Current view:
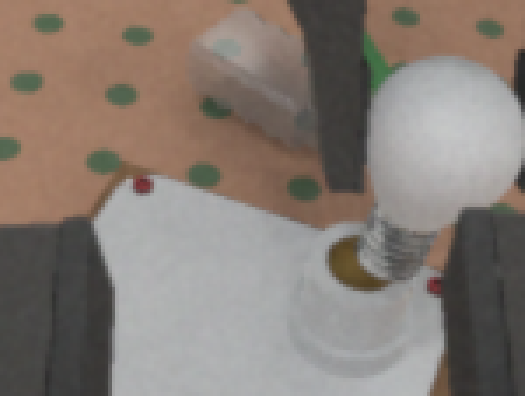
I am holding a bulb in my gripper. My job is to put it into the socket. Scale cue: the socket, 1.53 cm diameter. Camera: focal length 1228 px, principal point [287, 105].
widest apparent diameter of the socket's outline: 74 px
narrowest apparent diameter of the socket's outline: 55 px
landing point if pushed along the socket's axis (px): [381, 283]
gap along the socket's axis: 8 mm

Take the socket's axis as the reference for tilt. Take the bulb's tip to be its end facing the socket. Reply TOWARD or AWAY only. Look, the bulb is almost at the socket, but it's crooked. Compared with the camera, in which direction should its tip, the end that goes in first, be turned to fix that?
AWAY

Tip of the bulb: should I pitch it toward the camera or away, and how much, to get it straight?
Away, 9°
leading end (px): [387, 259]
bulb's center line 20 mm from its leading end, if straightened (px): [404, 190]

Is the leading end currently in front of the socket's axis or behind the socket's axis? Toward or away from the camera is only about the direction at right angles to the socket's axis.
in front
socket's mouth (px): [362, 263]
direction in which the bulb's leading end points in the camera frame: [-0.28, 0.78, 0.56]
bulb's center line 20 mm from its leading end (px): [421, 184]

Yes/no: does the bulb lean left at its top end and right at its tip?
no

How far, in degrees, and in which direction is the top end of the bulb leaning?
8° to the right
